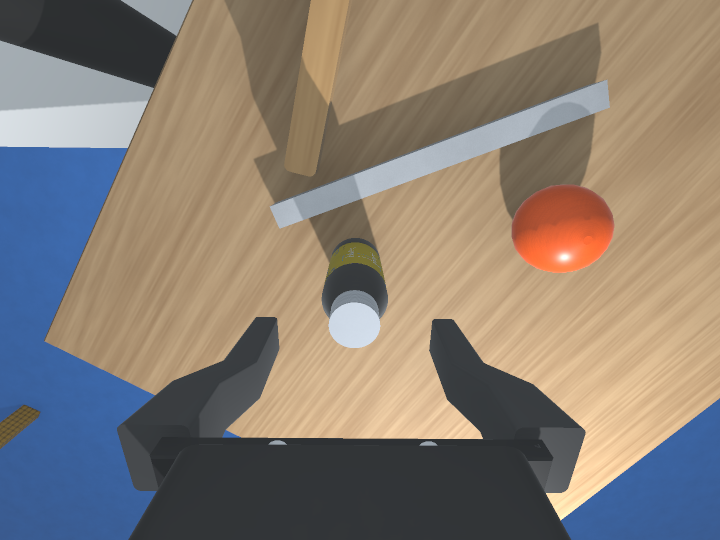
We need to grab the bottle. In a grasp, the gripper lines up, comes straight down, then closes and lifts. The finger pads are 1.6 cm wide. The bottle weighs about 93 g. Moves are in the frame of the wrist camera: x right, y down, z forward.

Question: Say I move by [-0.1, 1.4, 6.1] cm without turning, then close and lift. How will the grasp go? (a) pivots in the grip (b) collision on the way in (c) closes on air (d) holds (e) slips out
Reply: e

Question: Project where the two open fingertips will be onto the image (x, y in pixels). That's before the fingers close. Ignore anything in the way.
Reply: [302, 338] and [408, 339]

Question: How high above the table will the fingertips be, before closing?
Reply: 9.4 cm
